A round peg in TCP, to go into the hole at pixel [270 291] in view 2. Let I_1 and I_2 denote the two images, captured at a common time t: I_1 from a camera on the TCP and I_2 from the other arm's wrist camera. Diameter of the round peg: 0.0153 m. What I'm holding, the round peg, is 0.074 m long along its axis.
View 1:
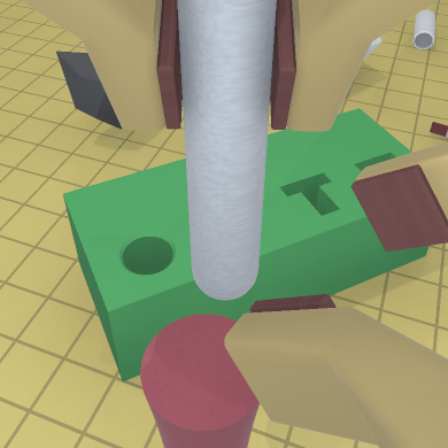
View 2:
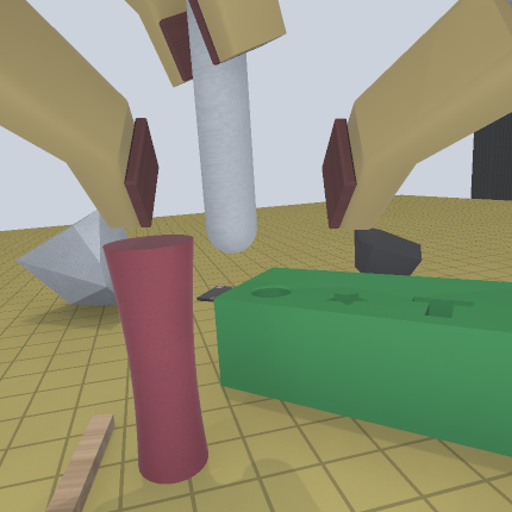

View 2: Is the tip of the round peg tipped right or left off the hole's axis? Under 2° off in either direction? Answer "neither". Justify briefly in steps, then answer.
Tip at [233, 252]
50 mm back along its center line: [220, 76]
If it were straight, that would be at [220, 76]
The difference has a component of 0.8 px left
At about 3.59 px/mm, that's 0.8 / 3.59 = 0.2 mm
Its rear end leans asin(0.2 / 50) = 0° that way
=> neither

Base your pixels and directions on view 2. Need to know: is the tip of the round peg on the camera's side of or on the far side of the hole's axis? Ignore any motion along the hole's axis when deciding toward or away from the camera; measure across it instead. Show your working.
View 2: tip at [233, 252], hole at [270, 291]
View 1: tip at [224, 286], hole at [147, 253]
Let g be the gap along the axis, d the offset away from view 2's camera, and s the offset to the right in view 2
s ≈ -12.1 mm
In view 2 it looks 12.2 mm out along the axis: 0.96 g + 0.29 d + 0.01 s = 12.2
In view 1 it looks 17.0 mm across the axis (right is positive): -0.69 d + 0.72 s = 17.0
Solving: g = 24.1 mm, d = -37.3 mm
=> Camera's side

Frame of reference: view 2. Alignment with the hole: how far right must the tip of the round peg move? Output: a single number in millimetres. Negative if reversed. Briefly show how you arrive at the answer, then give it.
Tip at [233, 252], hole at [270, 291]
Gap along the axis ≈ 24.0 mm
Pushed straight in, it lands at [238, 327]
Its miss has a component of 33.7 px left
Scale that way ≈ 2.79 px/mm
Offset = 33.7 / 2.79 = 12.1 mm
=> 12.1
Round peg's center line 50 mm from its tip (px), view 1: [226, 110]
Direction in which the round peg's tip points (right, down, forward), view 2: [0.07, 0.98, 0.20]
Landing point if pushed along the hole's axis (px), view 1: [224, 343]

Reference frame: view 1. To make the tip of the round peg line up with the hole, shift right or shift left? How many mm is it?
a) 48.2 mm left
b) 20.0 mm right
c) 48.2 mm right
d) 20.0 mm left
d

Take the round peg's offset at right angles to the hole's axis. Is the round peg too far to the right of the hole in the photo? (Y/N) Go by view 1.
Y

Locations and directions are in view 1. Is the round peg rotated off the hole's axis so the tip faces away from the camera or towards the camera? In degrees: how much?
0°
